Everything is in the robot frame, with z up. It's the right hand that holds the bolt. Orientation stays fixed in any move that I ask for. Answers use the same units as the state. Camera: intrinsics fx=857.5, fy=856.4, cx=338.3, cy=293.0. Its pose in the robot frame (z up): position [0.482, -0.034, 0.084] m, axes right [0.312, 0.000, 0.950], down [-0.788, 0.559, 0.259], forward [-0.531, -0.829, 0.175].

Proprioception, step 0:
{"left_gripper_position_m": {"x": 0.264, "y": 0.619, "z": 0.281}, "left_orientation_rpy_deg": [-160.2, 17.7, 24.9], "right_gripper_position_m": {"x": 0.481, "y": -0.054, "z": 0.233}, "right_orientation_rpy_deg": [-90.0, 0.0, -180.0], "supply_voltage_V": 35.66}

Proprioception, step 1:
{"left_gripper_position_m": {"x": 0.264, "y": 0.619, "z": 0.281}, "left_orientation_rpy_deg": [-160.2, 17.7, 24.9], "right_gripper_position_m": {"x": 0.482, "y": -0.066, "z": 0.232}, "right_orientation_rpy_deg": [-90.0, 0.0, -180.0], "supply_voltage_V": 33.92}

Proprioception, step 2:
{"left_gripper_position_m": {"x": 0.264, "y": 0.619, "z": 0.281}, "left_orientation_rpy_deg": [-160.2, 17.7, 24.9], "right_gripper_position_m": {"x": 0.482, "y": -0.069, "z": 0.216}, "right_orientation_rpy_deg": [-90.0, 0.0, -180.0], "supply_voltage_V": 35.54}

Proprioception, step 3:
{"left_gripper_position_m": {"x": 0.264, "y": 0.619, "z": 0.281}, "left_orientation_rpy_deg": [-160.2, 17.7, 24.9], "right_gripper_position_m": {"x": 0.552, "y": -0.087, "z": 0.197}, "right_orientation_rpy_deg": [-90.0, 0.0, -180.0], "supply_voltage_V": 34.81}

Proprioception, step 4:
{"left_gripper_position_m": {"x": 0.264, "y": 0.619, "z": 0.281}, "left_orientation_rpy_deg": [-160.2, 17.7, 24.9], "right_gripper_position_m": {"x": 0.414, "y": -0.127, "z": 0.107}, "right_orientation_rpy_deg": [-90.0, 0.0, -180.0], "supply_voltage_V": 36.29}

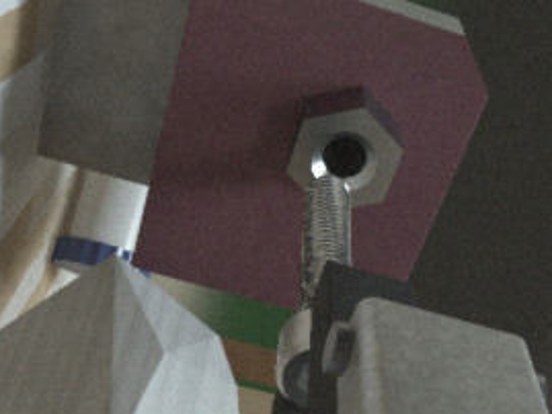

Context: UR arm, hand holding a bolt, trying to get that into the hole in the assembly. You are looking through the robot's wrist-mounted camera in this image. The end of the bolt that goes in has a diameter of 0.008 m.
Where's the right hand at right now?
{"x": 0.414, "y": -0.127, "z": 0.107}

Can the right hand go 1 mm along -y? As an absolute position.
{"x": 0.414, "y": -0.128, "z": 0.107}

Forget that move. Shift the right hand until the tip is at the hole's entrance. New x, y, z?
{"x": 0.417, "y": -0.136, "z": 0.109}
